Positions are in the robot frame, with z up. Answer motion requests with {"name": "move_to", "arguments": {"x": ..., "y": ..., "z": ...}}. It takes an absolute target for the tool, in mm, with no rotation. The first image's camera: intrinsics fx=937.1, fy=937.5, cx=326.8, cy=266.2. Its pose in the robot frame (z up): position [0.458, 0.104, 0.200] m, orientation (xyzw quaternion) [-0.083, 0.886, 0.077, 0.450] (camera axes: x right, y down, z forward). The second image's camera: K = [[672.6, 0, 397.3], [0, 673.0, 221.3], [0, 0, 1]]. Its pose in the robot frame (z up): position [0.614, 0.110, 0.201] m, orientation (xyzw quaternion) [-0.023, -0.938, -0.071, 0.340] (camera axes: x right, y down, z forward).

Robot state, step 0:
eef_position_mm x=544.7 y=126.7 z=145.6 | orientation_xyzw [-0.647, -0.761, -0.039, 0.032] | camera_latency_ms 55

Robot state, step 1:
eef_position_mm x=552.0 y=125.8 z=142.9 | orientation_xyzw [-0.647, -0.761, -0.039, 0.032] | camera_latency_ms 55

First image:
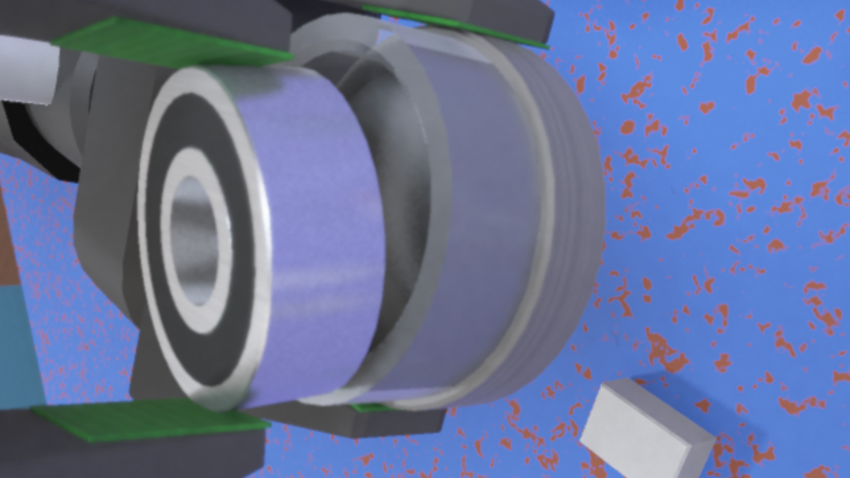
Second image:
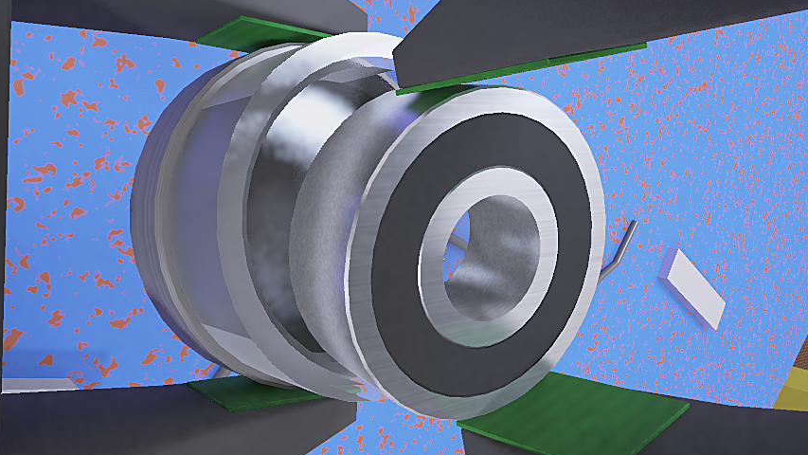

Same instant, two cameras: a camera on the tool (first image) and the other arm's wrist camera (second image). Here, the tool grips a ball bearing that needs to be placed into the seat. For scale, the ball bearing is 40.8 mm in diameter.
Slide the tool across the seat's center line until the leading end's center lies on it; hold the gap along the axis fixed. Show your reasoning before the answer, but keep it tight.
Now at x=552.0 y=125.8 z=142.9
Move by x=2.9 y=-2.8 z=-0.3
x: 552.0 + 2.9 = 554.9
y: 125.8 - 2.8 = 123.0
z: 142.9 - 0.3 = 142.6
So: {"name": "move_to", "arguments": {"x": 554.9, "y": 123.0, "z": 142.6}}
